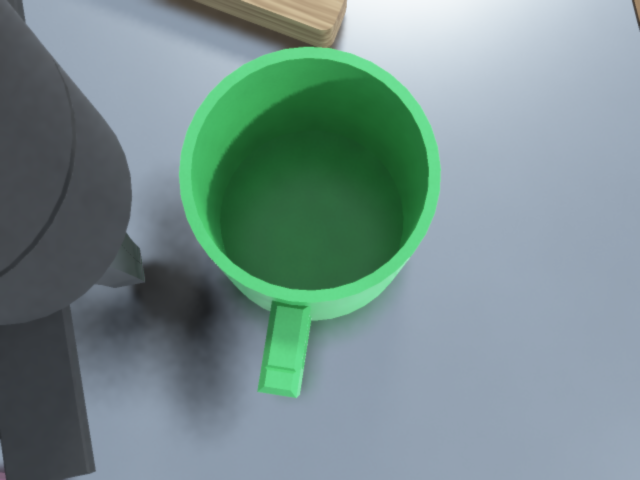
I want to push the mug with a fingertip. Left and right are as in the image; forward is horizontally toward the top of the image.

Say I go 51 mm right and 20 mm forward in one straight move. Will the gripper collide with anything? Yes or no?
Yes
